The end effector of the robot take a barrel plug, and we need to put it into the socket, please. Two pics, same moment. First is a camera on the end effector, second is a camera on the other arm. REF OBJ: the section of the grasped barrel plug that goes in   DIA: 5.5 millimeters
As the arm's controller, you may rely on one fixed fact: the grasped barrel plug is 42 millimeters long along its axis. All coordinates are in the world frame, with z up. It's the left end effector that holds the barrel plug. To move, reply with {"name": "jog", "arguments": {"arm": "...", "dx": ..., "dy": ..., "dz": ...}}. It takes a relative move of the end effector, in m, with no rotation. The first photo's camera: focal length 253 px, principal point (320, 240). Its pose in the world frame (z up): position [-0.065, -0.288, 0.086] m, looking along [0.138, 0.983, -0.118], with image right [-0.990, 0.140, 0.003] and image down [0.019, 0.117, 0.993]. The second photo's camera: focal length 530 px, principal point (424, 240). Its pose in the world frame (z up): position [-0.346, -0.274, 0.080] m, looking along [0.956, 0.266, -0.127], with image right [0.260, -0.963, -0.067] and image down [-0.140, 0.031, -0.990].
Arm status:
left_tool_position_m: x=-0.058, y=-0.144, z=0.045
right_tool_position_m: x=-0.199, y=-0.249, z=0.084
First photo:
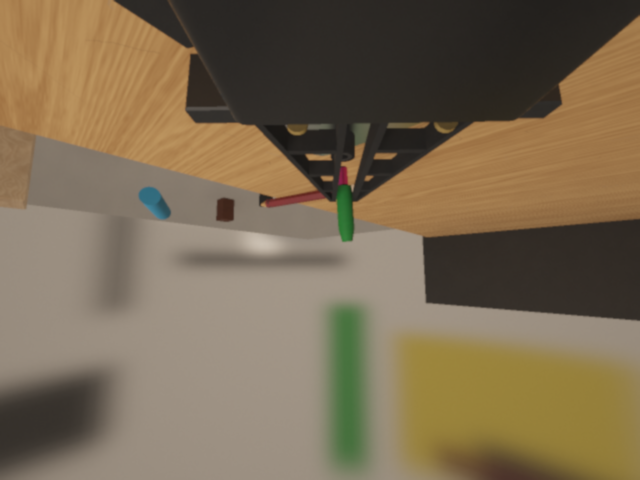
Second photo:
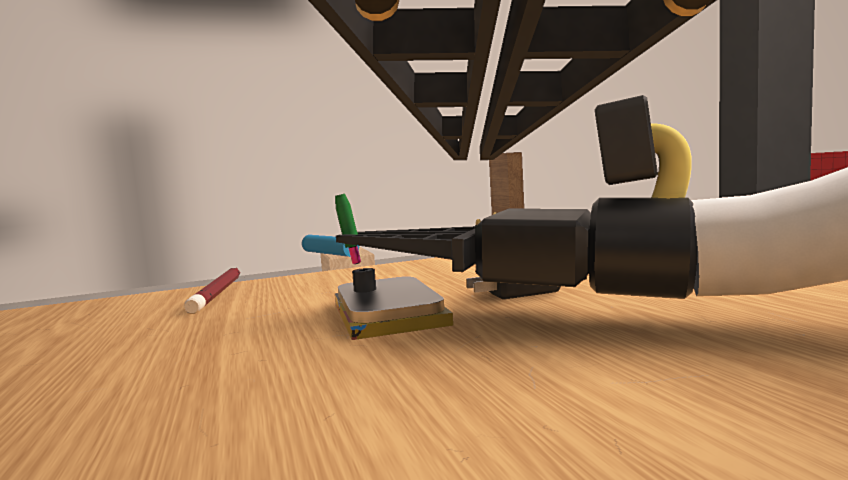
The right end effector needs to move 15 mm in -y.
{"name": "jog", "arguments": {"arm": "right", "dx": 0.000, "dy": -0.015, "dz": 0.000}}
